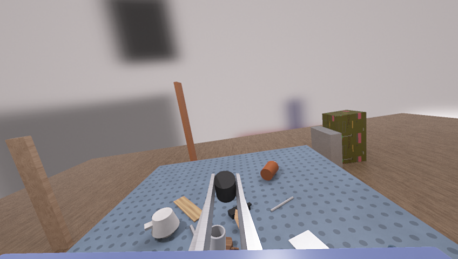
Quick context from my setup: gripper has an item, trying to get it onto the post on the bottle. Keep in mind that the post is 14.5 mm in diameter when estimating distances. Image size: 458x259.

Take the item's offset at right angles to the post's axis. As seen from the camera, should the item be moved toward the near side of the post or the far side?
near

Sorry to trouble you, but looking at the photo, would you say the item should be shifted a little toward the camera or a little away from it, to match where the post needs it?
toward

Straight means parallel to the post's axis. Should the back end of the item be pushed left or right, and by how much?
Right, 5°

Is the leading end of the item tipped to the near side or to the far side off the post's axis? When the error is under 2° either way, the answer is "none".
far side

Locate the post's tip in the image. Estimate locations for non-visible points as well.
(216, 231)

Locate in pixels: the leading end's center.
(226, 193)

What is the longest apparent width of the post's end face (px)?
18 px

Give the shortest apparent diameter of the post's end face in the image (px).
14 px

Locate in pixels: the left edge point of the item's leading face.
(216, 194)

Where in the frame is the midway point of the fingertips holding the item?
(225, 180)

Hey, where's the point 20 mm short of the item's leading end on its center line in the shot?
(224, 179)

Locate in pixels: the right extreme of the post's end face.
(225, 230)

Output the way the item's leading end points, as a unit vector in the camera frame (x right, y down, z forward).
[0.07, 0.82, 0.58]

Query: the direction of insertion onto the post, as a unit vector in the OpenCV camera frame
[0.00, 0.98, 0.19]

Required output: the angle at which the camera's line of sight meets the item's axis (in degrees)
34°

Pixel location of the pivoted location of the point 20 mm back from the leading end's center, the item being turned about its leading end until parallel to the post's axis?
(226, 173)

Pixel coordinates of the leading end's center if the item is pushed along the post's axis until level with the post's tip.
(226, 213)
